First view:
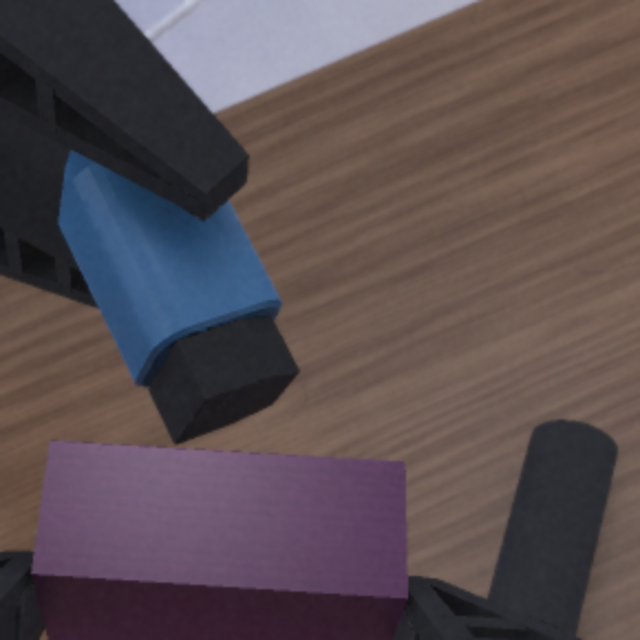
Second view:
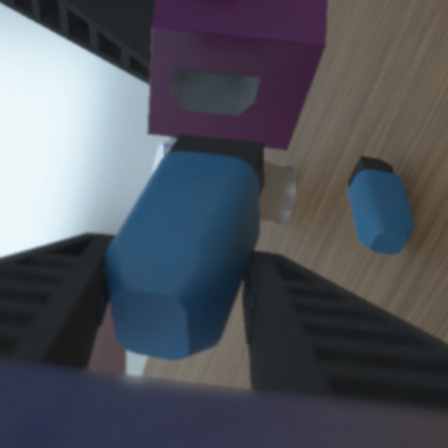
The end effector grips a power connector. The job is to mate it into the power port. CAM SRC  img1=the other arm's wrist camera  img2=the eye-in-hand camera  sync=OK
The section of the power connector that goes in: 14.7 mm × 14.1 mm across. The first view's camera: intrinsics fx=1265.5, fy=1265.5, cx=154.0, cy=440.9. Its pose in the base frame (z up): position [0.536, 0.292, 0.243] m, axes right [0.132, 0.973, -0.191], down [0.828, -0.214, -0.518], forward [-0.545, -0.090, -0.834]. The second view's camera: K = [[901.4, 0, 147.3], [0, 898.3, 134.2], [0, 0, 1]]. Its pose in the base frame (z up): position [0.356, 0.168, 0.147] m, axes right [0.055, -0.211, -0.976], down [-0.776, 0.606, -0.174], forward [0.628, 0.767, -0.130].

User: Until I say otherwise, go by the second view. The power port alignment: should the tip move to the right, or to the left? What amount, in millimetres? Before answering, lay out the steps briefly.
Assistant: Tip at (222, 172), power port at (212, 93)
Gap along the axis ≈ 14.5 mm
Pushed straight in, it lands at (229, 99)
Its miss has a component of 17.1 px to the right
Scale that way ≈ 5.61 px/mm
Offset = 17.1 / 5.61 = 3.0 mm
Answer: 3.0 mm left
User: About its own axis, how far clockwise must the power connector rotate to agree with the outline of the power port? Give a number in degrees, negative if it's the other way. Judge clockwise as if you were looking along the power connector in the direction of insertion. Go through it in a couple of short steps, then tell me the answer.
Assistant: Across its tip, its midline runs from (182, 167) to (264, 177)
Matched to the power port, that would run from (182, 159) to (263, 185)
So it's rolled about 13° anticlockwise
Answer: 13
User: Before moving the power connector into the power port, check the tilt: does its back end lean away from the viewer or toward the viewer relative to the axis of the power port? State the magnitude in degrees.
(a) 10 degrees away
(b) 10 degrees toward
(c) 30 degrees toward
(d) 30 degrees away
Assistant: c
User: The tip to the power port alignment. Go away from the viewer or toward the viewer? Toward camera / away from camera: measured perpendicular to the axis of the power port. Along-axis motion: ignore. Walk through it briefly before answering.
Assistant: The second view: tip at (222, 172), power port at (212, 93)
The first view: tip at (239, 406), power port at (222, 498)
Let g be the gap along the axis, d the offset away from the second view's camera, and s the offset to the right in the second view
s ≈ 3.0 mm
In the second view it looks 13.4 mm out along the axis: 0.87 g + 0.5 d - 0.01 s = 13.4
In the first view it looks 1.4 mm across the axis (right is positive): 1.0 d - 0.05 s = 1.4
Solving: g = 14.5 mm, d = 1.5 mm
Answer: Toward
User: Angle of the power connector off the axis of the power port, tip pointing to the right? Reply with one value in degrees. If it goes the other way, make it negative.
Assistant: 12
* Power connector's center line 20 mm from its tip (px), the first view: (171, 270)
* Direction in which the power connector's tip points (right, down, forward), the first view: [0.42, 0.88, -0.24]
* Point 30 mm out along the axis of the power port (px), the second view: (197, 252)
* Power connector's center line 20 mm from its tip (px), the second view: (189, 241)
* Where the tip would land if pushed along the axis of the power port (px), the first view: (233, 511)
